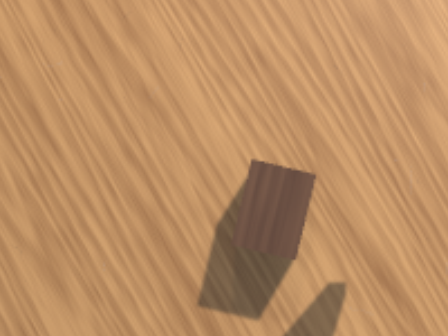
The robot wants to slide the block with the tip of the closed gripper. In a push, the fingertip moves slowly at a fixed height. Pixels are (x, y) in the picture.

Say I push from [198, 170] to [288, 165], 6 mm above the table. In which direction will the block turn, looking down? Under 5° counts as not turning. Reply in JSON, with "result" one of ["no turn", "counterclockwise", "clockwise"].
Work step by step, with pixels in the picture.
In the picture, it goes mostly right.
The center of mass is at [274, 210].
The push's line passes above the center of mass.
Pushing right, above the center of mass, turns it clockwise.
Answer: {"result": "clockwise"}
